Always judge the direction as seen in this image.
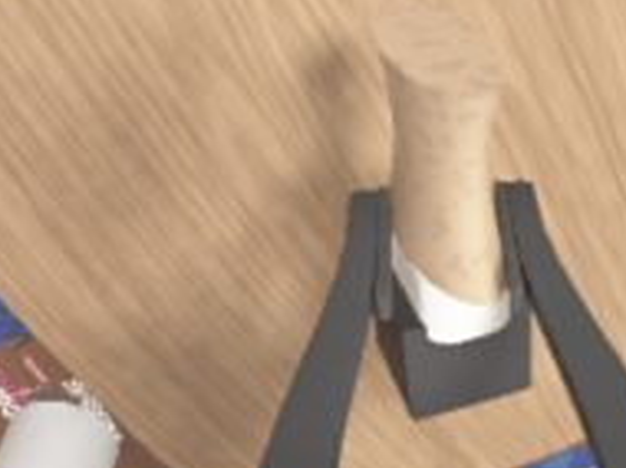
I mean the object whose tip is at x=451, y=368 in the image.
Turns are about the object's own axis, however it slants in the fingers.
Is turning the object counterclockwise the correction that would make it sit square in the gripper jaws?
No

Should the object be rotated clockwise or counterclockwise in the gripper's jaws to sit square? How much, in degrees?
17° clockwise

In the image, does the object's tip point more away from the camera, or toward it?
Away
